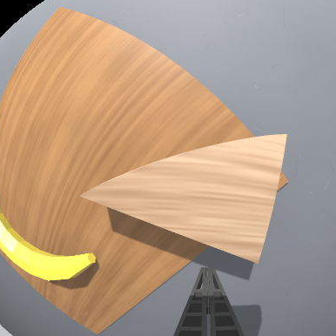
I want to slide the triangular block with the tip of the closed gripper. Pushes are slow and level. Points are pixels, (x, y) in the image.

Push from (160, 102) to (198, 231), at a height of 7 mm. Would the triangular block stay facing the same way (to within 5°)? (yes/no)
no
